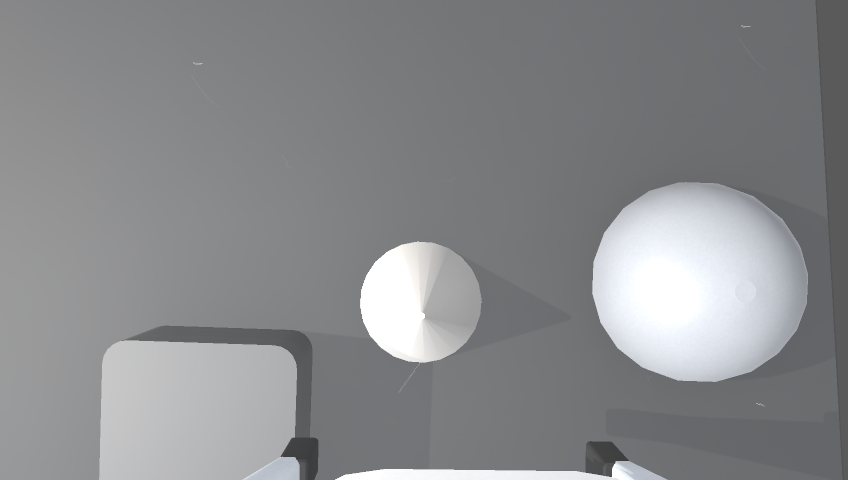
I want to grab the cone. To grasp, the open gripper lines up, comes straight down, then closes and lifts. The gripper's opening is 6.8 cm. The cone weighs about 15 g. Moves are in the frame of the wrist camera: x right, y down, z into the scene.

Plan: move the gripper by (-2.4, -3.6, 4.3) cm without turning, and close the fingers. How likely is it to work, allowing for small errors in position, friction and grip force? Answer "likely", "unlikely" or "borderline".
borderline

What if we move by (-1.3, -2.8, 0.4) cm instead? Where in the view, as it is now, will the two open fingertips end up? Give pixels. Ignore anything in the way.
(271, 343) and (530, 347)

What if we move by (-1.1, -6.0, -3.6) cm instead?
(225, 213) and (578, 219)
